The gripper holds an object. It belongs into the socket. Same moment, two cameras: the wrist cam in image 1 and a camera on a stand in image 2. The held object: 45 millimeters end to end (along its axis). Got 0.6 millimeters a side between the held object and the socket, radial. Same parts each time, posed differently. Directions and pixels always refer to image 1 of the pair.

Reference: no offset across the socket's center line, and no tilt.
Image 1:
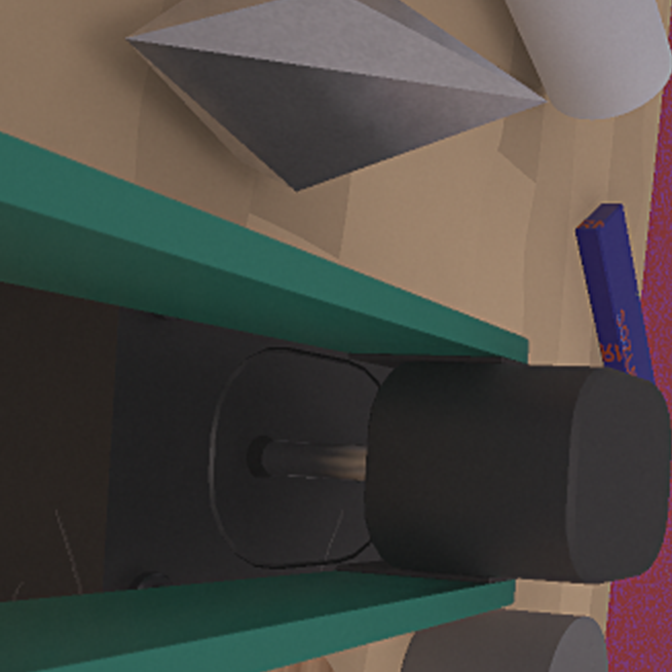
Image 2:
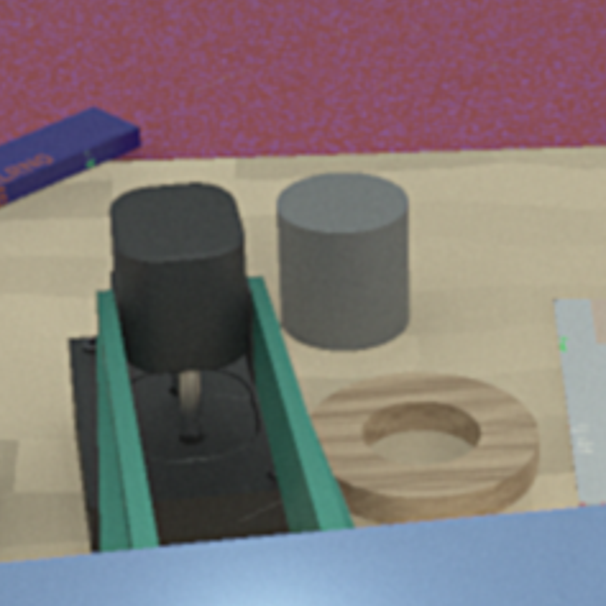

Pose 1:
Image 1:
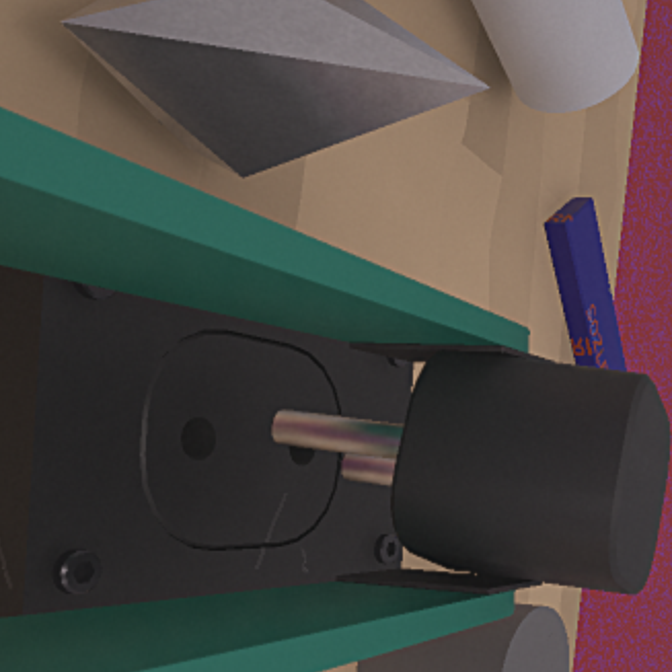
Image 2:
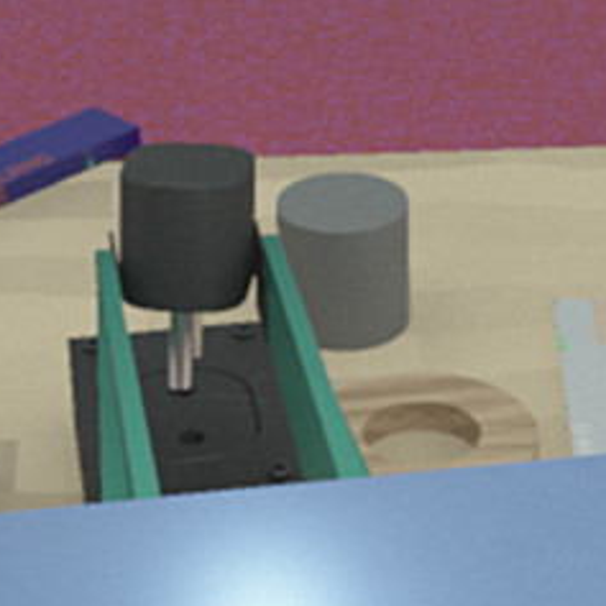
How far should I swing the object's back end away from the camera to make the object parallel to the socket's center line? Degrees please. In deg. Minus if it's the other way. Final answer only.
-10.8
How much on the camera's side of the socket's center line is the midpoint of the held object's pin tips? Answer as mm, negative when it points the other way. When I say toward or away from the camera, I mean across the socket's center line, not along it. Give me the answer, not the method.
2.3
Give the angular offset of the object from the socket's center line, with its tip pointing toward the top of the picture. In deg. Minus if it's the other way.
4.5
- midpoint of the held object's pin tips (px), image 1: (314, 446)
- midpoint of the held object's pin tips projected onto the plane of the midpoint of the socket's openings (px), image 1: (241, 443)

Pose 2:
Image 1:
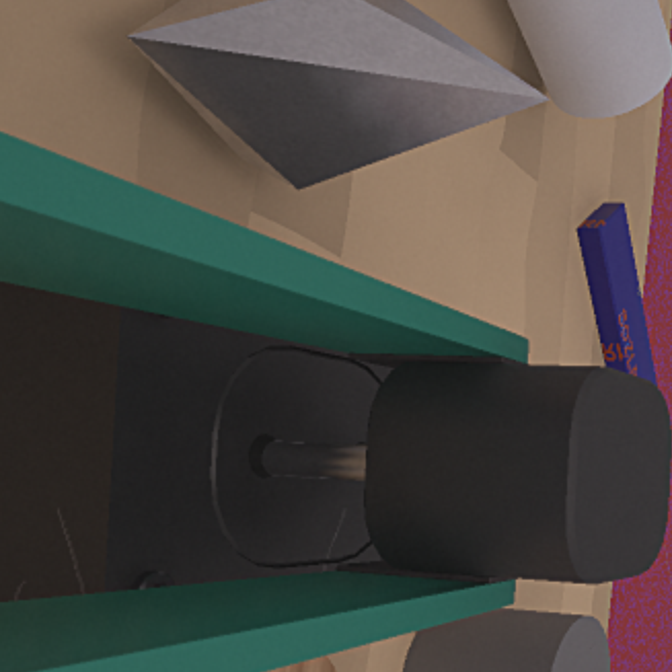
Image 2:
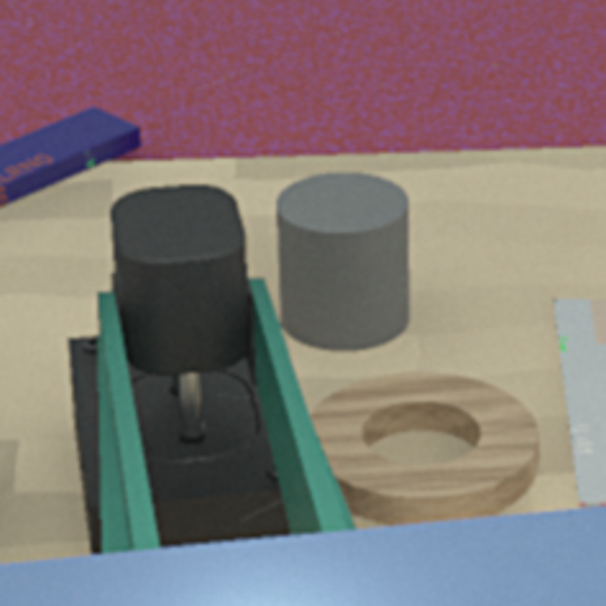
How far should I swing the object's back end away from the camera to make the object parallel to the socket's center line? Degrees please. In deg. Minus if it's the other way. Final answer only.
0.1
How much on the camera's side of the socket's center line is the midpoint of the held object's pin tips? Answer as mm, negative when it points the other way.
-0.2
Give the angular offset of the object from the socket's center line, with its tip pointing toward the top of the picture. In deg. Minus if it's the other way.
-0.1
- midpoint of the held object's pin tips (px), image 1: (322, 460)
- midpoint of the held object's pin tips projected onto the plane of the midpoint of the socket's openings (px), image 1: (317, 460)
